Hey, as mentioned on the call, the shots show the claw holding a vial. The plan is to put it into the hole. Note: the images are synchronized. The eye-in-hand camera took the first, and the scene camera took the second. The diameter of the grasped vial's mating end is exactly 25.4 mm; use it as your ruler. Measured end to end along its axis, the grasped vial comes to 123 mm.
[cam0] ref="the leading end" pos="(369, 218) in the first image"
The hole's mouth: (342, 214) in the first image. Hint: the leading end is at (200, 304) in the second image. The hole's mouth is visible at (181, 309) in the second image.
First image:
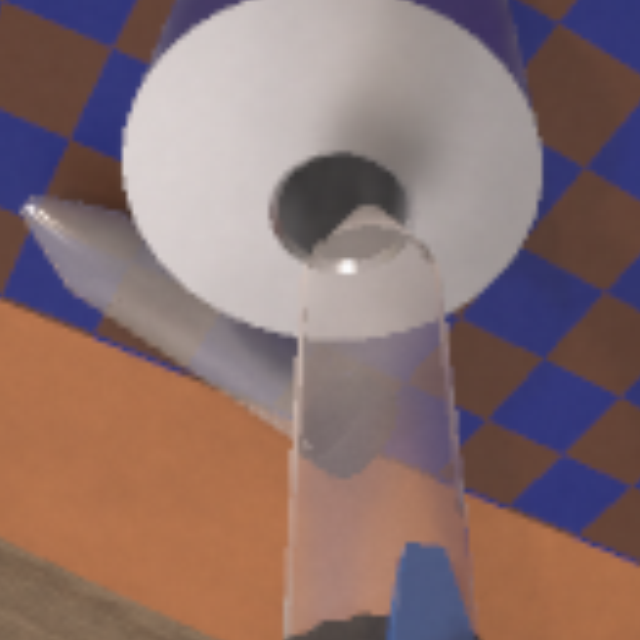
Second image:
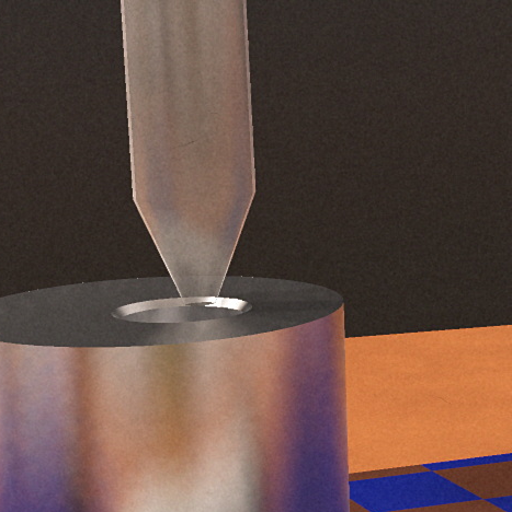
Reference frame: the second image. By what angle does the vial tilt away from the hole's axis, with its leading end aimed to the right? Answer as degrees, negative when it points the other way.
+1
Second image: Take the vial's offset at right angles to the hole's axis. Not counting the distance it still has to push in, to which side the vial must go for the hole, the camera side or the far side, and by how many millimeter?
To the camera side, 3 mm.
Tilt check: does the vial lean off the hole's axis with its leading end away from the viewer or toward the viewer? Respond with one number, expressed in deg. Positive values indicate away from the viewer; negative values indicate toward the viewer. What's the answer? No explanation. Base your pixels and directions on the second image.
-3
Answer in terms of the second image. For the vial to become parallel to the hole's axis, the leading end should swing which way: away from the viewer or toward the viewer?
Away
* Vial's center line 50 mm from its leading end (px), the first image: (373, 381)
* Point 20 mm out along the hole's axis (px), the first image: (338, 275)
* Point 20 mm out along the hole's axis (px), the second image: (176, 214)
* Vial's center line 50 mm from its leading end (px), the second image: (186, 63)
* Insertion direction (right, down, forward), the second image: [0.07, 0.97, 0.22]
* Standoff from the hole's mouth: 0 mm
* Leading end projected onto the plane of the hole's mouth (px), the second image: (200, 305)
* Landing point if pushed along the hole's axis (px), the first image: (369, 217)
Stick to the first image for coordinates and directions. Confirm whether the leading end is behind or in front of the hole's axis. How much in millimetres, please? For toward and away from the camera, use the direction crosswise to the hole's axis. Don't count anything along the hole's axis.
0 mm
